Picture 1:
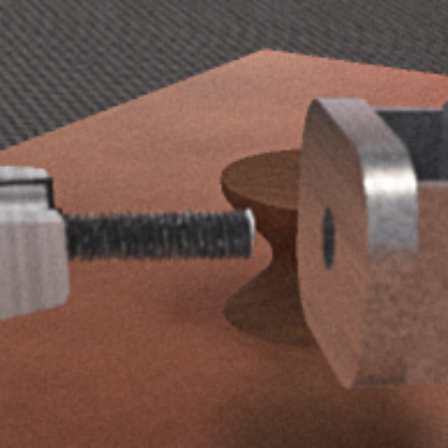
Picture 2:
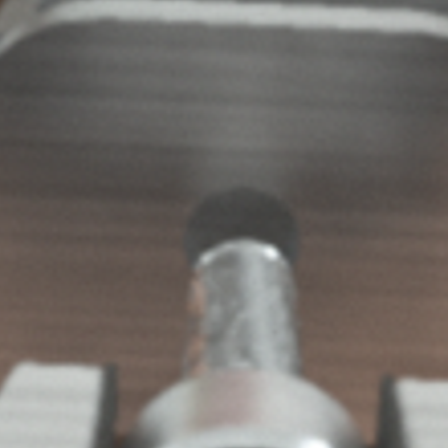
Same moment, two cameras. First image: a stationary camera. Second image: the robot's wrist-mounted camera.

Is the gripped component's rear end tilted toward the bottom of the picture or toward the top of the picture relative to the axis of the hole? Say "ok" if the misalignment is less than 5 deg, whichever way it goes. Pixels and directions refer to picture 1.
ok
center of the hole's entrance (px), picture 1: (328, 239)
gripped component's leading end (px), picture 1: (250, 235)
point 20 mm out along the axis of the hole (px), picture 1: (196, 240)
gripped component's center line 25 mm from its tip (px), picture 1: (82, 237)
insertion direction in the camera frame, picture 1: [0.99, -0.02, 0.16]
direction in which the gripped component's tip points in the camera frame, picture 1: [0.99, -0.02, 0.16]
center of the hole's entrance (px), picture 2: (241, 242)
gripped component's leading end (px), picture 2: (242, 288)
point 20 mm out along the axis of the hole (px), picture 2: (242, 343)
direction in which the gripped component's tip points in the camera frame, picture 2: [0.00, -0.31, 0.95]
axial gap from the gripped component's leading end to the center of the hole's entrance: 11.8 mm
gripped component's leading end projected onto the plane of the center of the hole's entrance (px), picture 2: (242, 233)
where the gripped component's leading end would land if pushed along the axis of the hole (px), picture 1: (328, 234)
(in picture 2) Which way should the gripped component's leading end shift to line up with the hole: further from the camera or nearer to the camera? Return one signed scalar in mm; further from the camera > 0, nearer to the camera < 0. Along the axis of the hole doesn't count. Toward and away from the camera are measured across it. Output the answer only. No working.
0.8
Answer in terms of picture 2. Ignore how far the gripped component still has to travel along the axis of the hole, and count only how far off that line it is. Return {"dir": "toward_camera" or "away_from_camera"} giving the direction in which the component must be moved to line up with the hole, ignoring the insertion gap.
{"dir": "away_from_camera"}
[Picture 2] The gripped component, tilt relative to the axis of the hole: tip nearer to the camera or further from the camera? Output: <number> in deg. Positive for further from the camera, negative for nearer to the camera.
0
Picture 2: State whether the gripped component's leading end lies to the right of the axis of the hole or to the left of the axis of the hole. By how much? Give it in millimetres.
right, 0.1 mm
